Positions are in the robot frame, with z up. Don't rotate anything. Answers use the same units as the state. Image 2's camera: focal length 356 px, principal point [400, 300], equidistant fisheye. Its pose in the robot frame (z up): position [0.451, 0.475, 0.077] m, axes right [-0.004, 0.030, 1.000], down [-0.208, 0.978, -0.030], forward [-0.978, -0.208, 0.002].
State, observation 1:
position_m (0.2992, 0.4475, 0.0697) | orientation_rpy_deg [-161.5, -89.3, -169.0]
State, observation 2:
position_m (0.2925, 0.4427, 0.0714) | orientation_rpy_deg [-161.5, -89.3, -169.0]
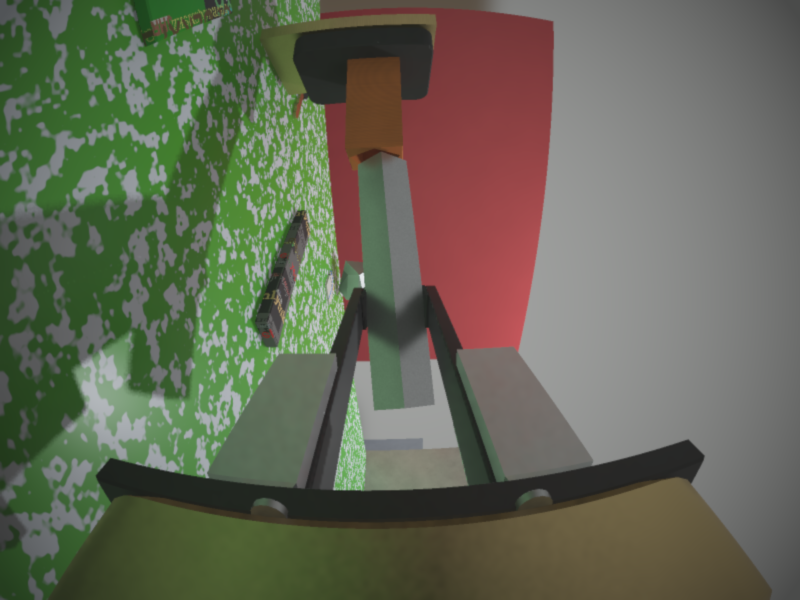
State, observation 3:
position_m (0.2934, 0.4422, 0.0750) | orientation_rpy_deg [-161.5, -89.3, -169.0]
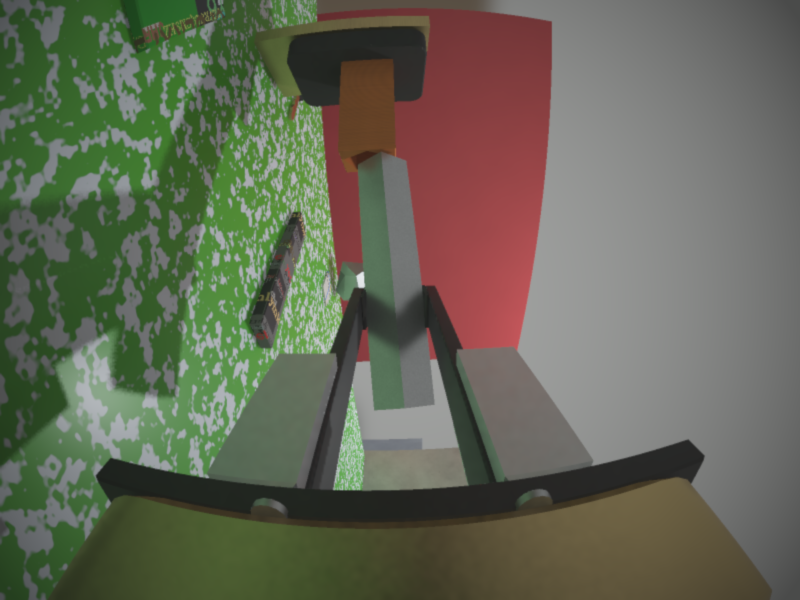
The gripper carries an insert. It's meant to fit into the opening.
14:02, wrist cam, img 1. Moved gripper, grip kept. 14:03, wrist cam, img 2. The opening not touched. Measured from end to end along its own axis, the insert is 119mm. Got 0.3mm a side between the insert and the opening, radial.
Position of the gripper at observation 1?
(0.2992, 0.4475, 0.0697)
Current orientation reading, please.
[-161.5, -89.3, -169.0]
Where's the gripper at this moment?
(0.2934, 0.4422, 0.0750)
